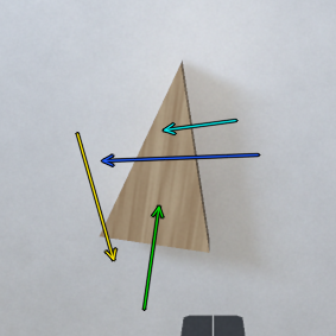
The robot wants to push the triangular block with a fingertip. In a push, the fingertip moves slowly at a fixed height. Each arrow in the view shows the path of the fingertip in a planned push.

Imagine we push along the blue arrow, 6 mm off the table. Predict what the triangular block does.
It slides, and turns counterclockwise by about 60° (seen from above).
